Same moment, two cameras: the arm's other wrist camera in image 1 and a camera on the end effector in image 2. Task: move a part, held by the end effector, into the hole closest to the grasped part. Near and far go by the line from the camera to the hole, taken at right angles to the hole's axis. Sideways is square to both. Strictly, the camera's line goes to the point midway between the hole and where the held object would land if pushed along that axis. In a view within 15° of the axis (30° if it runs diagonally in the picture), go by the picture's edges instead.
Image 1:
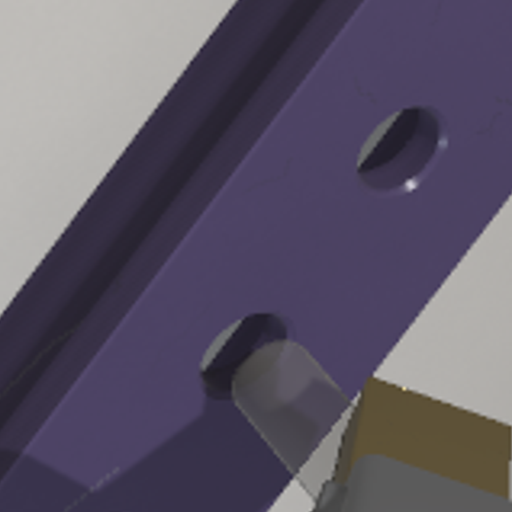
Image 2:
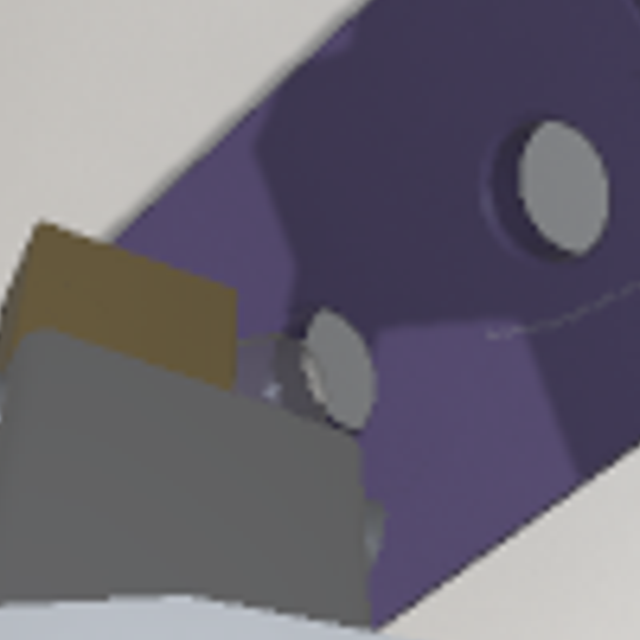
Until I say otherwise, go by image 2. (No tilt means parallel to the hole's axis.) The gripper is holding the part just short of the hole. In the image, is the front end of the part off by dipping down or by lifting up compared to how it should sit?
down
